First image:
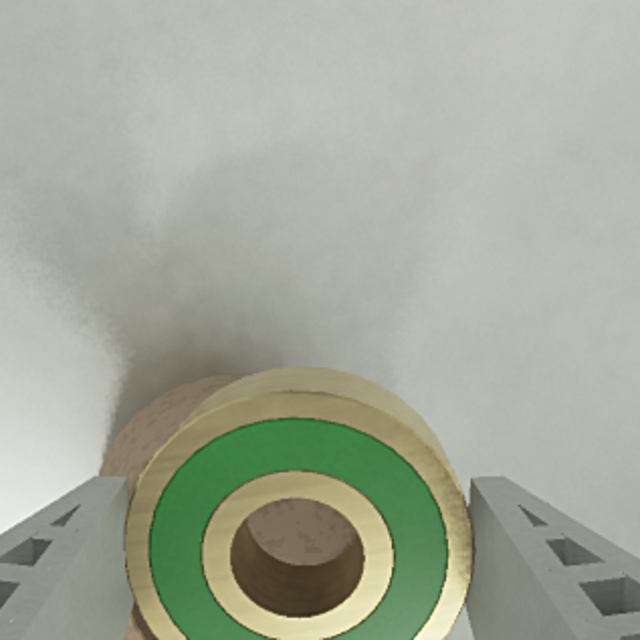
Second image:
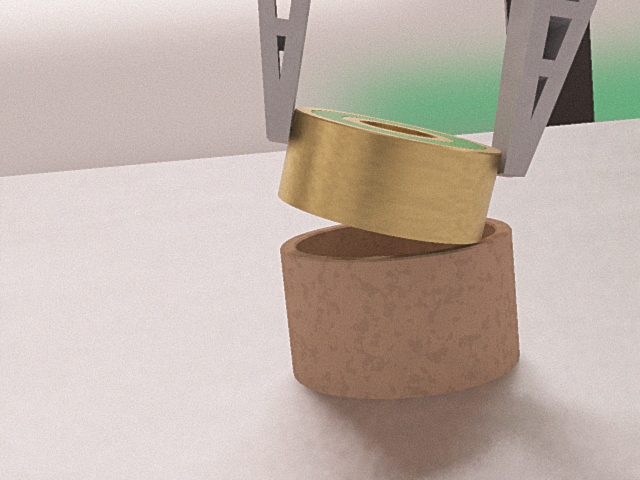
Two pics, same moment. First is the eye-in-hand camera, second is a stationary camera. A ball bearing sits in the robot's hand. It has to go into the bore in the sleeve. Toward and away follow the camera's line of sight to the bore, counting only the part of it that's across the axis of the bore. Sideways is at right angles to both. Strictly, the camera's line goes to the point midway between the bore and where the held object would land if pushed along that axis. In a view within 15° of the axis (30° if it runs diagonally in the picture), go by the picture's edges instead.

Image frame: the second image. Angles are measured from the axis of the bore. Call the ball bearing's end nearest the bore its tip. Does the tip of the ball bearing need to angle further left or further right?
Further right
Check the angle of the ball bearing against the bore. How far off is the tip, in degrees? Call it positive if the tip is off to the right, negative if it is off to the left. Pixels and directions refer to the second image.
-17°
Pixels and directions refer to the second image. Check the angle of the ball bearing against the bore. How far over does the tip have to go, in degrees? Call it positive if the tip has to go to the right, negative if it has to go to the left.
+17°
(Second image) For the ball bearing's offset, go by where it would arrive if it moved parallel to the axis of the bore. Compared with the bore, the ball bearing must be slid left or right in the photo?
Right
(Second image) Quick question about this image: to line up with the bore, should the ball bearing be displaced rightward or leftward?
It should be displaced rightward.
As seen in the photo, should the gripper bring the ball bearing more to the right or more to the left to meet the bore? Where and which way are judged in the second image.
It should bring it more to the right.
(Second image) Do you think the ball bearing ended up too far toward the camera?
Yes
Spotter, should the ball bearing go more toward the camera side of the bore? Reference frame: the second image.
No
